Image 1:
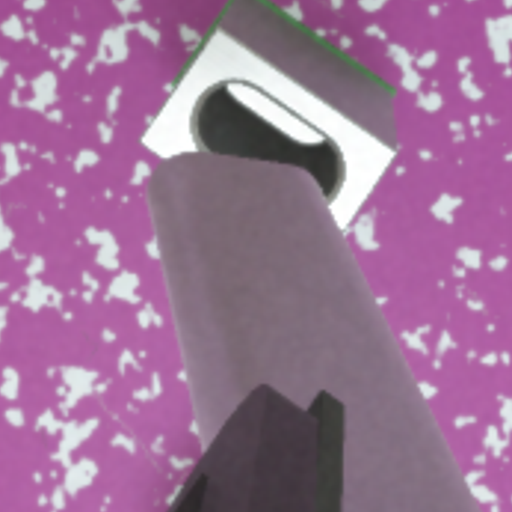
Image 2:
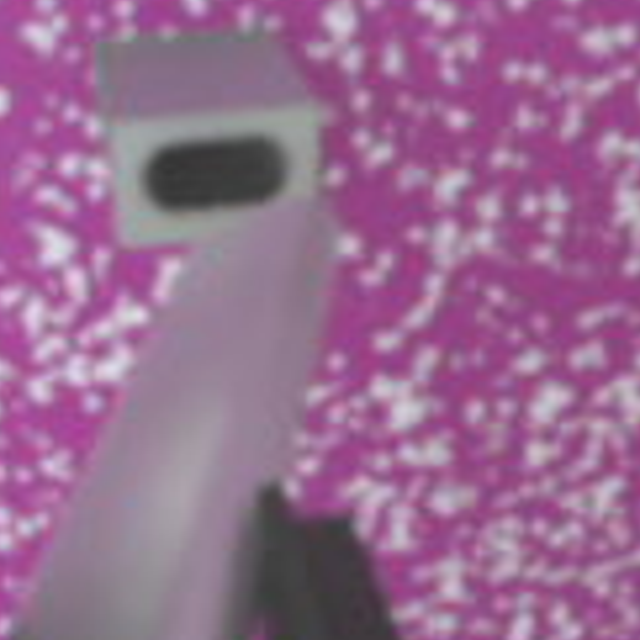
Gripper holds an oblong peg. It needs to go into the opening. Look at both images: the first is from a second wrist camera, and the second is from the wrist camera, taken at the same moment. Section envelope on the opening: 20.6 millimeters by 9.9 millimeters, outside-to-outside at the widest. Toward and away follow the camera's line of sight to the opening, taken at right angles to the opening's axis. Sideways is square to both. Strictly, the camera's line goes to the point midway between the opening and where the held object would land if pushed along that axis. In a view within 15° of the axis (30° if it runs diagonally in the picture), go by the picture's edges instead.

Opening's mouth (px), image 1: (267, 147)
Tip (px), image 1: (235, 198)
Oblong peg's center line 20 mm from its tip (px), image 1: (262, 273)
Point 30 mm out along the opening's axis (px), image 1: (253, 200)
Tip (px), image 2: (262, 251)
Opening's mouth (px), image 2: (217, 177)
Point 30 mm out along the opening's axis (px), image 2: (244, 252)
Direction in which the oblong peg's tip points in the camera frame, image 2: [0.20, -0.48, 0.86]
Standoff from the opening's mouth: 31.8 mm
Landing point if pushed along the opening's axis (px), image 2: (231, 172)
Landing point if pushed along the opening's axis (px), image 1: (252, 142)
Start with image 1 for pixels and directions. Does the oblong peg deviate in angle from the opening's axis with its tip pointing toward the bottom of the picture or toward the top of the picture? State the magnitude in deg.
9° up
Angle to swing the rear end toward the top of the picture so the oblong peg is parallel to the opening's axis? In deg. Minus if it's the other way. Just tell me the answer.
+9
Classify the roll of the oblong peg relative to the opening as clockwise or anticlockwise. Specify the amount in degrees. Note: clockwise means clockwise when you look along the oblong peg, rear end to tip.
23° anticlockwise
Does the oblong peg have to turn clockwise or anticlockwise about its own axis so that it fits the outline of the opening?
Clockwise
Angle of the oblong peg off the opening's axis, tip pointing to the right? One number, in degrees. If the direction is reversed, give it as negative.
-12
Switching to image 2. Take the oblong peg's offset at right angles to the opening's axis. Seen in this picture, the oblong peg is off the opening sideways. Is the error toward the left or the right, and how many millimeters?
Toward the right, 2.1 mm
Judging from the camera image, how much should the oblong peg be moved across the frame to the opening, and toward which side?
2.1 mm toward the left
